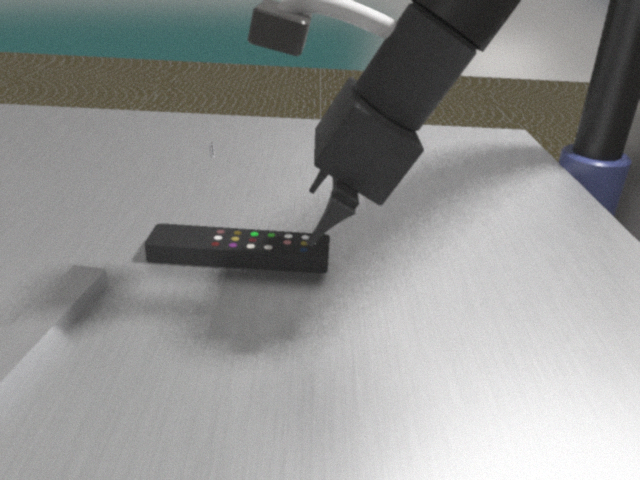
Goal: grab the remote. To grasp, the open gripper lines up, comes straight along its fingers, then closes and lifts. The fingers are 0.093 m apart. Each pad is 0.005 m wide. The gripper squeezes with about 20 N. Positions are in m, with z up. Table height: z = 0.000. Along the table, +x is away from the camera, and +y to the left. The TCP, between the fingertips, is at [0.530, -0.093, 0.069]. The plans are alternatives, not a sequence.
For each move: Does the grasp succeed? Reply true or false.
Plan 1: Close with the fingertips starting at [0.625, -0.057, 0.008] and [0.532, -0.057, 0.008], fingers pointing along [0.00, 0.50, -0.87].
true
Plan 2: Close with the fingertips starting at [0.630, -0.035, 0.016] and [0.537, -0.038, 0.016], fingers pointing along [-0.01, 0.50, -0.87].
true
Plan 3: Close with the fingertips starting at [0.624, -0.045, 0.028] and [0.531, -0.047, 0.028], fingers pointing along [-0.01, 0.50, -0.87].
false
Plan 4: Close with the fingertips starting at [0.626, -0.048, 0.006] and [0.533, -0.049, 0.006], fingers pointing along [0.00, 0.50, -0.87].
true
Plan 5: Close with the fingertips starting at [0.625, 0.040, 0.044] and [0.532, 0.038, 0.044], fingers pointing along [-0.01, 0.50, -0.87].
false
